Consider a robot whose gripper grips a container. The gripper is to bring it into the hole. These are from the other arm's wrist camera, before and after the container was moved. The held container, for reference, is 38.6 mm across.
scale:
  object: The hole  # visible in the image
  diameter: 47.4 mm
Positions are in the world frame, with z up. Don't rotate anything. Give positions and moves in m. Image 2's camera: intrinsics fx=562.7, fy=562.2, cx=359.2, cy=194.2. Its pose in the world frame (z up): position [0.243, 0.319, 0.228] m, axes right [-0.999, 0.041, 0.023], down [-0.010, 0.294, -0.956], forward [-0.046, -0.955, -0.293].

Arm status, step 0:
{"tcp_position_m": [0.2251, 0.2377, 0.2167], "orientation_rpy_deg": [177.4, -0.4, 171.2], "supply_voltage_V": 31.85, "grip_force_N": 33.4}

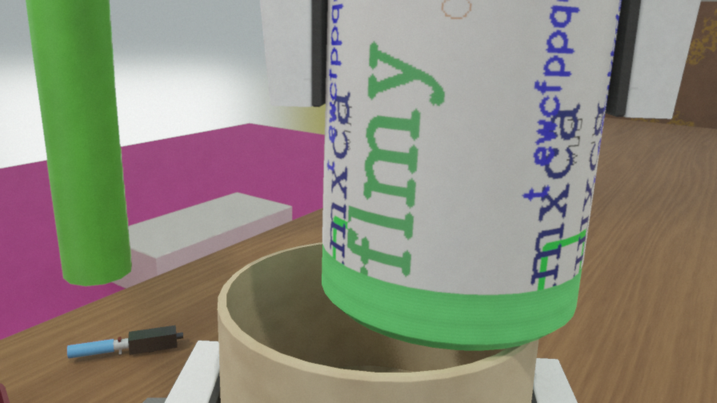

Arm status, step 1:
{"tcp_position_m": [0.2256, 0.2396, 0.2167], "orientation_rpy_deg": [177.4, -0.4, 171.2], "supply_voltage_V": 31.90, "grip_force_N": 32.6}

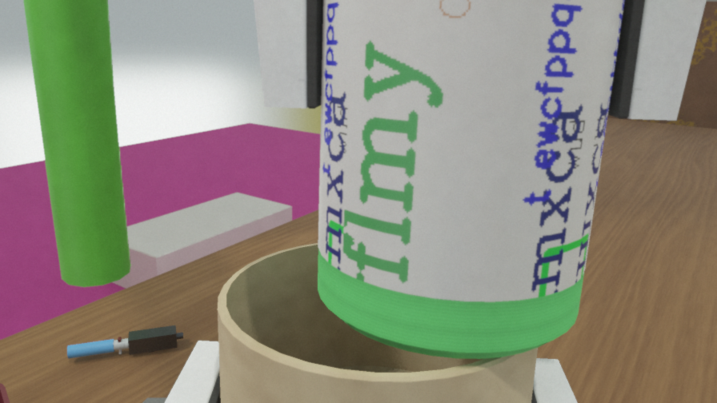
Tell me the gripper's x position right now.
0.2256 m
